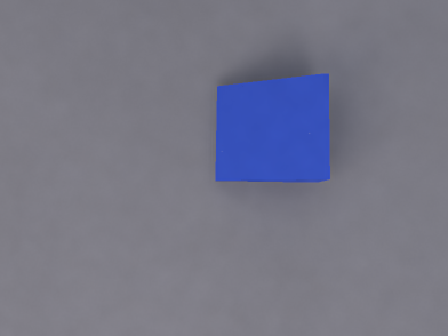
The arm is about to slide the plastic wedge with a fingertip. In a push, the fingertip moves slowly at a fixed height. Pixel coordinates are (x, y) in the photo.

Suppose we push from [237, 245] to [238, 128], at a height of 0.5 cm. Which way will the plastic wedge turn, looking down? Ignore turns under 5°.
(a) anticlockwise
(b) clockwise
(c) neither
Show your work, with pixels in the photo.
In the photo, it goes mostly up.
The center of mass is at [282, 131].
The push's line passes left of the center of mass.
Pushing up, left of the center of mass, turns it clockwise.
Answer: b
